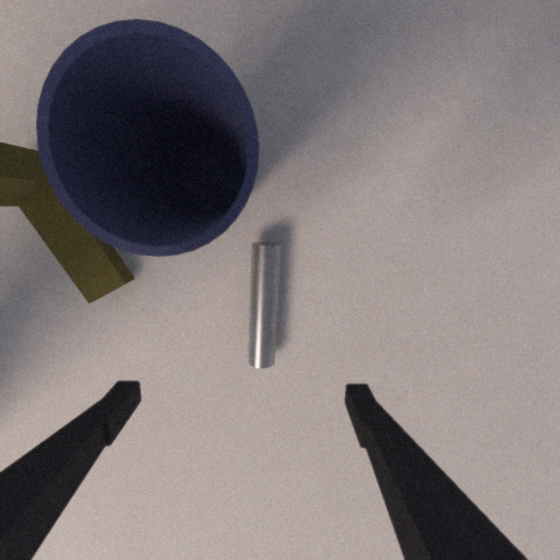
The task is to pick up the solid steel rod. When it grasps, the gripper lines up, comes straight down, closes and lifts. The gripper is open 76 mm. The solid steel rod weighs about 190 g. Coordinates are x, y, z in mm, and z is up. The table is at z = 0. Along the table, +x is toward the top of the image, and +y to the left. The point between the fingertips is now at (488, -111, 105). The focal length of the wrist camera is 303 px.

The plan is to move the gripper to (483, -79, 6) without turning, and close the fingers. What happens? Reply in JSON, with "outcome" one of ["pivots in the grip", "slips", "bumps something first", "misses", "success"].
{"outcome": "bumps something first"}

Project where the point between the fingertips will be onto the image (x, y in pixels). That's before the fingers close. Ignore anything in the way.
(212, 313)

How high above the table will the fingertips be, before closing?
6 mm

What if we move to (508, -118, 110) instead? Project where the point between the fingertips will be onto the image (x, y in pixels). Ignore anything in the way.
(263, 350)

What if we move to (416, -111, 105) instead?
(250, 539)

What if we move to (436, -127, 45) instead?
(282, 409)

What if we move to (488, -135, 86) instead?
(303, 365)

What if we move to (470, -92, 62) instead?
(217, 375)

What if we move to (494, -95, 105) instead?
(200, 379)

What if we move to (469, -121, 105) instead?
(271, 434)
